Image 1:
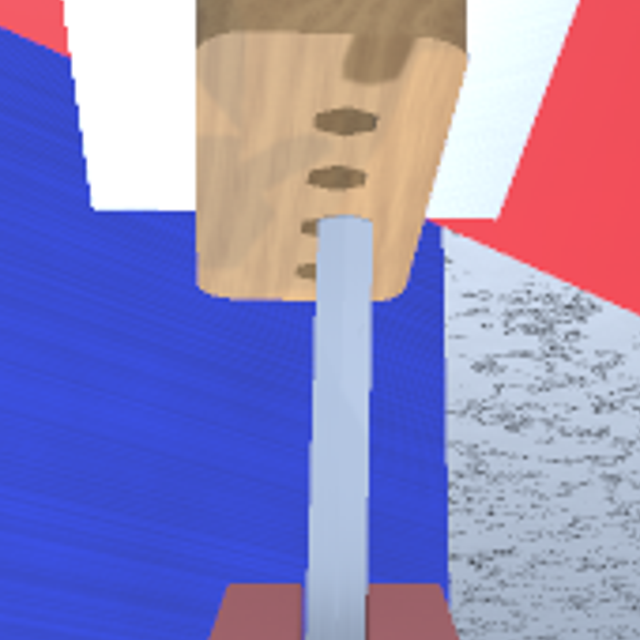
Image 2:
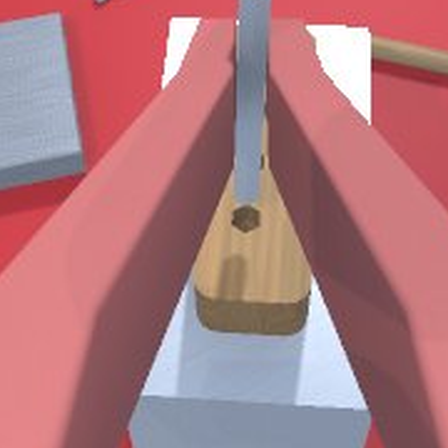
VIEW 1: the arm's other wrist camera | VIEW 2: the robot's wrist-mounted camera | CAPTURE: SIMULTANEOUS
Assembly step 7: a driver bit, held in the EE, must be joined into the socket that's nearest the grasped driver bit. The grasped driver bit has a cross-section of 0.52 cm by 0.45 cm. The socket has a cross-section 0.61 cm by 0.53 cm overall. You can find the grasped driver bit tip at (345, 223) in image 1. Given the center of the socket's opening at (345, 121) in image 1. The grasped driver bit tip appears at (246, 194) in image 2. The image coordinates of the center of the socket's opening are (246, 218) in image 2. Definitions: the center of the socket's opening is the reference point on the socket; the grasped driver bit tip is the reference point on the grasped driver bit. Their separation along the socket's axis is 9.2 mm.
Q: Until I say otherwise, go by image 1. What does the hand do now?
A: Twist the driver bit 3° clockwise, as seen from its tail end. Then guide it straight in.

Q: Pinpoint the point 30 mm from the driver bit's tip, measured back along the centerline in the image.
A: (336, 586)

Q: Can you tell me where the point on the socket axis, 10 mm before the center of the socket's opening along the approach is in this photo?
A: (345, 231)

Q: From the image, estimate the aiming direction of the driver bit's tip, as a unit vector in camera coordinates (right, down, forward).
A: [0.02, -0.92, 0.39]

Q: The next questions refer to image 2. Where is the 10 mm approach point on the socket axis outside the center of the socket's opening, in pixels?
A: (246, 192)

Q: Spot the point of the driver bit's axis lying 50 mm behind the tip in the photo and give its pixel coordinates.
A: (253, 26)

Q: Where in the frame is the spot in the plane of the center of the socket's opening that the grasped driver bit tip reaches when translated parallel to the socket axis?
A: (246, 218)

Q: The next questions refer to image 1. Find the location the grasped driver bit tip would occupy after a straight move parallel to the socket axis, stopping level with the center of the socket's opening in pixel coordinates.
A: (345, 122)
